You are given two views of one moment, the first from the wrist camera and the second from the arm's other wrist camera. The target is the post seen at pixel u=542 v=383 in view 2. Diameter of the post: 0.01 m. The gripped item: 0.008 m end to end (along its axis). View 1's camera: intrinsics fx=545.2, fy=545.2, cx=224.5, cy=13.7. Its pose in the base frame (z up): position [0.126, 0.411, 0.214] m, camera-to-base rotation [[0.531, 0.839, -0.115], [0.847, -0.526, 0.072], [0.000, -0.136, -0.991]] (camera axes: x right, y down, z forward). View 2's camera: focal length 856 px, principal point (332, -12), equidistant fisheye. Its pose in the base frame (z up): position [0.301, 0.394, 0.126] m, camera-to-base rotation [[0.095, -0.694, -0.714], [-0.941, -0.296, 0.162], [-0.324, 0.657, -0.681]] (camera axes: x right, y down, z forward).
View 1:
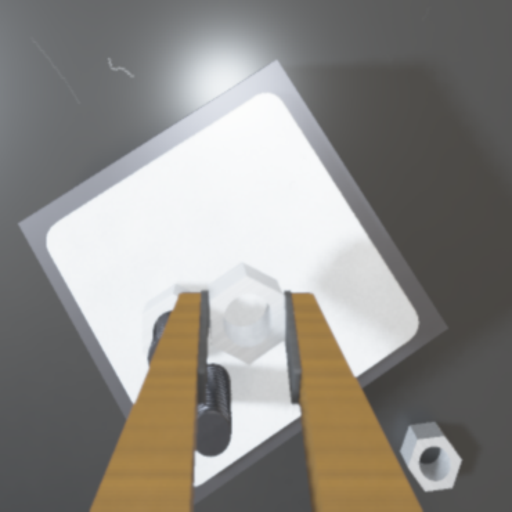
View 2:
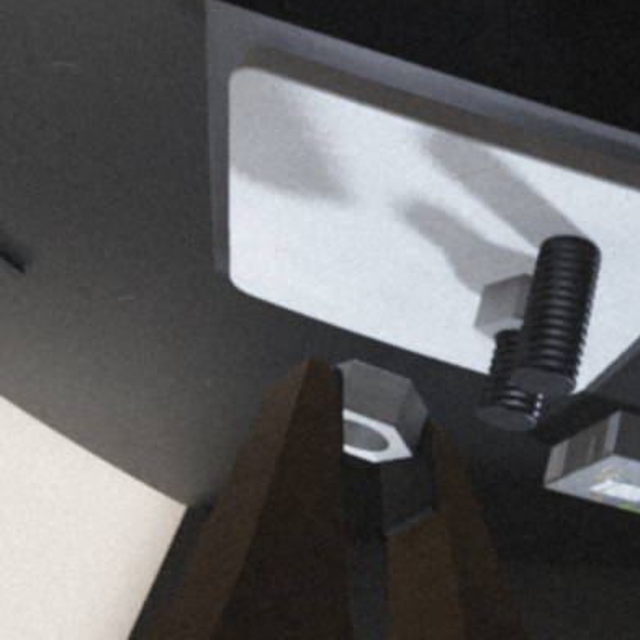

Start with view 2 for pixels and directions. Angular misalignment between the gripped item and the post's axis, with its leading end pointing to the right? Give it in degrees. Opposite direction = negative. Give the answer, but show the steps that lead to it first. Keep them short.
Leading end at (373, 389)
10 mm back along its center line: (351, 443)
If it were straight, that would be at (353, 446)
The difference has a component of 1.5 px to the left
At about 6.56 px/mm, that's 1.5 / 6.56 = 0.2 mm
Its rear end leans asin(0.2 / 10) = 1° that way, so its leading end points to the right
Final answer: 1

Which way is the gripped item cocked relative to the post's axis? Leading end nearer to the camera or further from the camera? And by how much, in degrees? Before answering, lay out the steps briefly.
Leading end at (373, 389)
10 mm back along its center line: (351, 443)
If it were straight, that would be at (353, 446)
The difference has a component of 2.0 px nearer to the camera
At about 1.73 px/mm, that's 2.0 / 1.73 = 1.2 mm
Its rear end leans asin(1.2 / 10) = 7° that way, so its leading end points further from the camera
Final answer: Further, 7 degrees

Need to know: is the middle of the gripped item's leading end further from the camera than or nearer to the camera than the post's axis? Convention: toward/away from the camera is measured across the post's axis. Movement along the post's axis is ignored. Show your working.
View 2: leading end at (373, 389), post at (542, 383)
View 1: leading end at (243, 302), post at (210, 434)
Let g be the gap along the axis, d the offset away from view 2's camera, and s the offset to the right in view 2
s ≈ -23.8 mm
In view 2 it looks 6.6 mm out along the axis: 0.93 g + 0.37 d + 0.04 s = 6.6
In view 1 it looks -24.4 mm out along the axis: 0.5 g - 0.65 d + 0.58 s = -24.4
Solving: g = 1.3 mm, d = 17.3 mm
Final answer: Further

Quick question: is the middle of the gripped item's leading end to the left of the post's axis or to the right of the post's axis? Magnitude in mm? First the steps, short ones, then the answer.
Leading end at (373, 389), post at (542, 383)
Gap along the axis ≈ 1.2 mm
Pushed straight on, it lands at (375, 383)
Its miss has a component of 159.9 px to the left
Scale that way ≈ 6.73 px/mm
Offset = 159.9 / 6.73 = 23.8 mm
Final answer: Left, 23.8 mm
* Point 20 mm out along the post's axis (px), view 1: (207, 501)
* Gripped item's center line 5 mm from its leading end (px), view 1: (246, 312)
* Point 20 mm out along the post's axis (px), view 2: (507, 518)
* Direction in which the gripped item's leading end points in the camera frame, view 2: [0.35, -0.56, 0.75]
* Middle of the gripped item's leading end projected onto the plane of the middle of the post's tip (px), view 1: (243, 300)

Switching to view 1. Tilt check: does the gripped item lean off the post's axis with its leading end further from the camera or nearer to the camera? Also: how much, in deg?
Nearer, 4 degrees

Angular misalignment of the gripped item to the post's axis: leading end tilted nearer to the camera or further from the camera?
Nearer
